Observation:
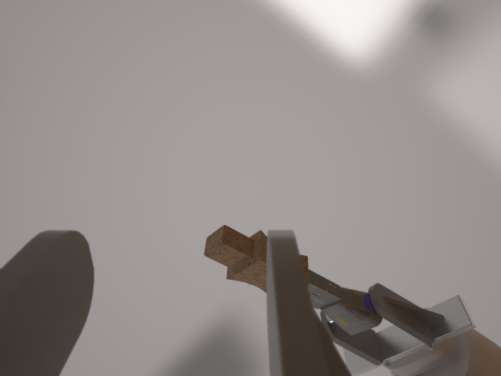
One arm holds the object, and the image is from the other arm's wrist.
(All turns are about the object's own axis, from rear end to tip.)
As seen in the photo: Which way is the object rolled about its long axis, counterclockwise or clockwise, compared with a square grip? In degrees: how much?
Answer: Clockwise, 7°
